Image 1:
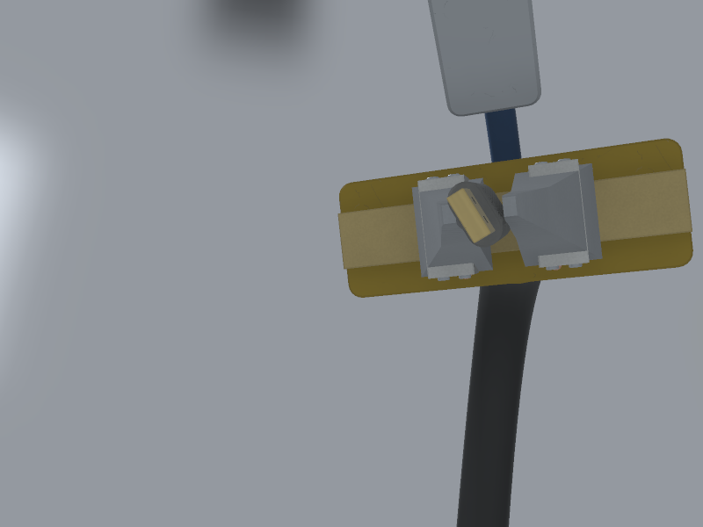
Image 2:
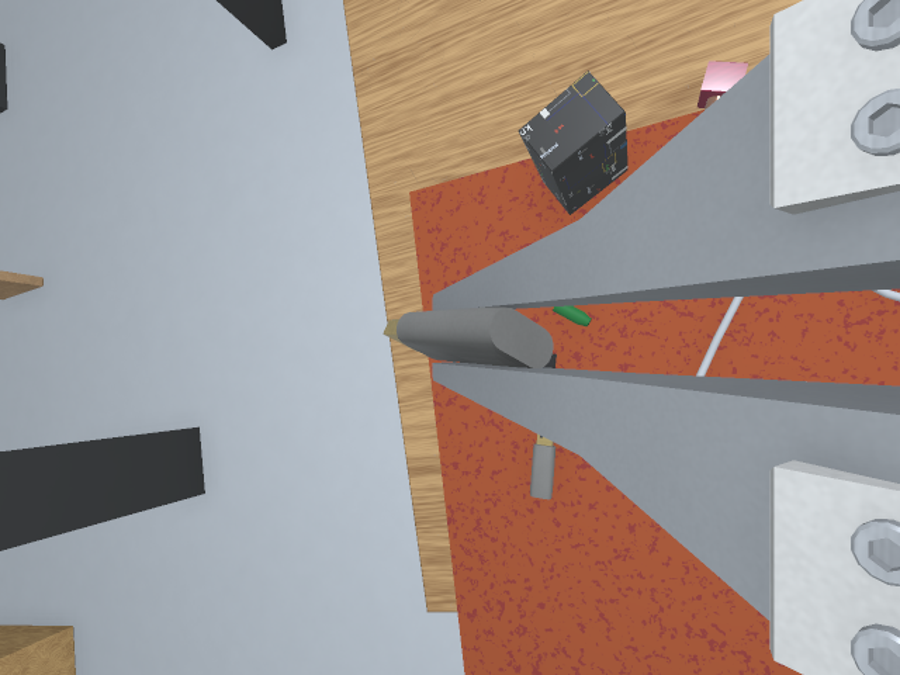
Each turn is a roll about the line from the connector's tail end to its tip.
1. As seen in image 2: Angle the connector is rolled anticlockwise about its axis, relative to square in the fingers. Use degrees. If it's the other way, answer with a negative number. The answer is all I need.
-25
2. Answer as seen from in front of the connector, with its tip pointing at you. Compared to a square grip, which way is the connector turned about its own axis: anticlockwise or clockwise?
anticlockwise
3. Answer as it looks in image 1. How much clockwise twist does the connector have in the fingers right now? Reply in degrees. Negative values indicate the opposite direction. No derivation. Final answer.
-25
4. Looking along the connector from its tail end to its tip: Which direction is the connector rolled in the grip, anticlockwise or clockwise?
clockwise
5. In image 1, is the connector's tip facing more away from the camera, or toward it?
toward
